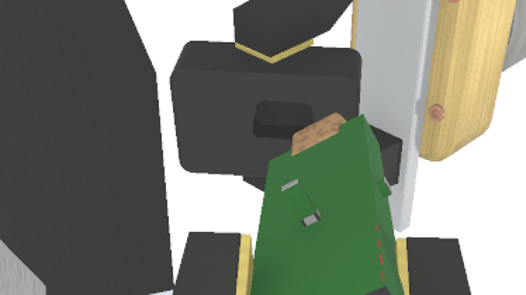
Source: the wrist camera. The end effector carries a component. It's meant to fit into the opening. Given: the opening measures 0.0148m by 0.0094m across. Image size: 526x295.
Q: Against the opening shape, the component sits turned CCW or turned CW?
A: CCW
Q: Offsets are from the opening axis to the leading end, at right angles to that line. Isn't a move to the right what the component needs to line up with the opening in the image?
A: No
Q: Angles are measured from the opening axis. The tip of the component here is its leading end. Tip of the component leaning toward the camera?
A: No
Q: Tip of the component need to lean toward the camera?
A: Yes
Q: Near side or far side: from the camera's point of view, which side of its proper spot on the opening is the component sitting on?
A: Near side
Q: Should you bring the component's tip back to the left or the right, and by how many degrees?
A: The right, 2°
